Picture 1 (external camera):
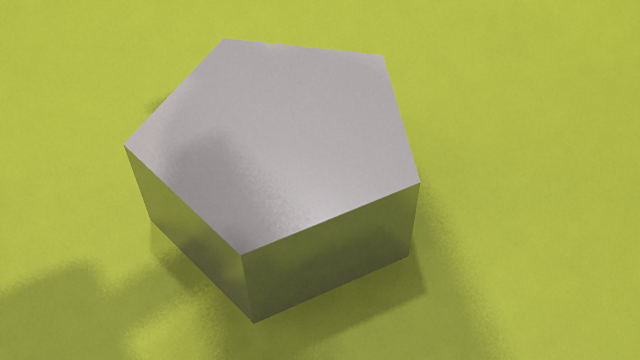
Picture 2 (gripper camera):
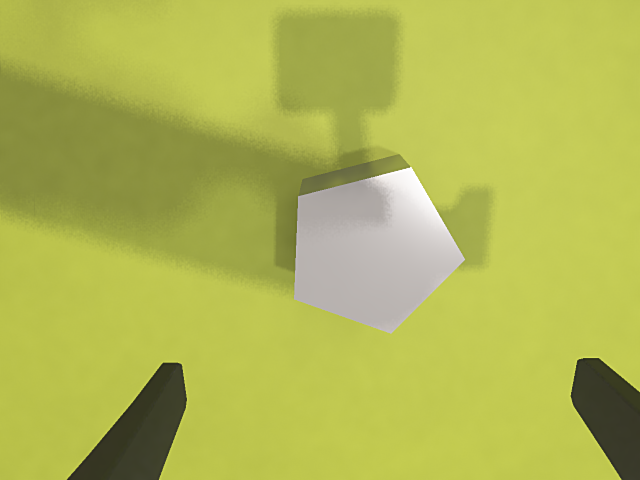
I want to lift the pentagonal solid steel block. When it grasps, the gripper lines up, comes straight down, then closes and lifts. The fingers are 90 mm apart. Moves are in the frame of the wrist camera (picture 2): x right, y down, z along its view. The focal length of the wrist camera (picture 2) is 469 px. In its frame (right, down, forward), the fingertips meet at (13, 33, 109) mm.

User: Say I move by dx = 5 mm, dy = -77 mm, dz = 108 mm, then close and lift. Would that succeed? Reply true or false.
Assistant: false

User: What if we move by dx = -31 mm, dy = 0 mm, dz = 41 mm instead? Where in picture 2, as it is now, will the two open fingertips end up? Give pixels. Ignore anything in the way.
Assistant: (125, 343) and (405, 340)
